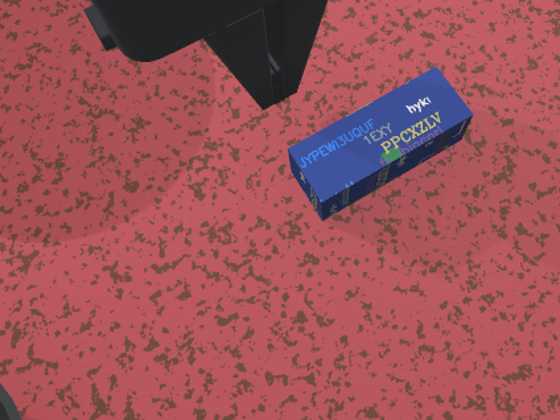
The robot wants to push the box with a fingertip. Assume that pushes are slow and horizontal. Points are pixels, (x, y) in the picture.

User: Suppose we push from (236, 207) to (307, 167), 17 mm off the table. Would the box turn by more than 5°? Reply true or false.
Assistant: false
